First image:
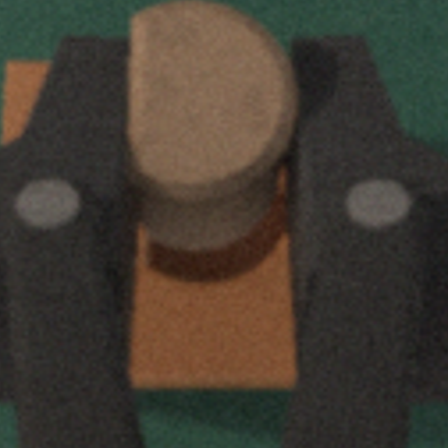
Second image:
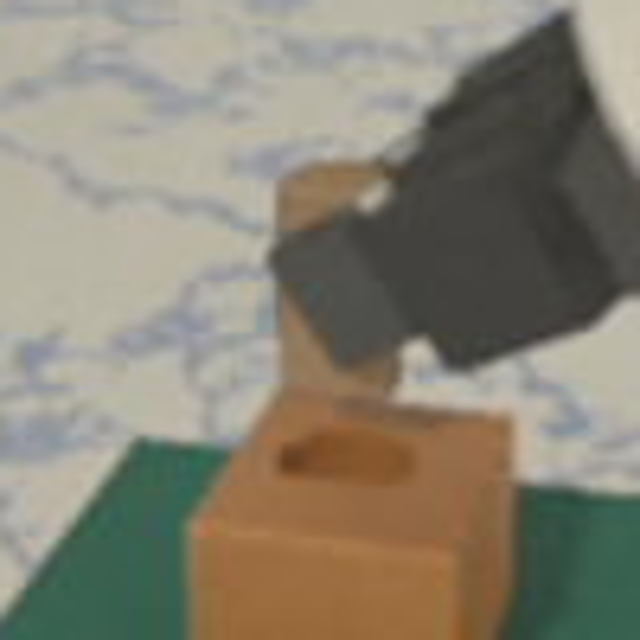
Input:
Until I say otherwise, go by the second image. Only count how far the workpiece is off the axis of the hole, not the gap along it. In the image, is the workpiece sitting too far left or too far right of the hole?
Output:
Left
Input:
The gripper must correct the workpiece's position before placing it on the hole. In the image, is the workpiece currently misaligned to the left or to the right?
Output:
To the left
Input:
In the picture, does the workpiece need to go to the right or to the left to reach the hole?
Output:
It needs to go to the right.
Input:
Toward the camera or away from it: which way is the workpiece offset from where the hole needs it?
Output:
Toward
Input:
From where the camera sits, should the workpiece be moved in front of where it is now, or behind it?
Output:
behind
